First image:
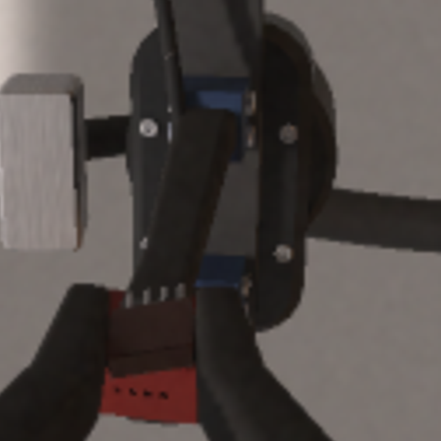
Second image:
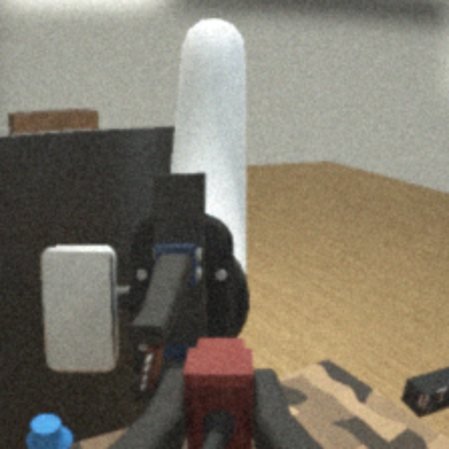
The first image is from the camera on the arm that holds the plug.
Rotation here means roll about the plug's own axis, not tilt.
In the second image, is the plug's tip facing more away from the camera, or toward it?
toward
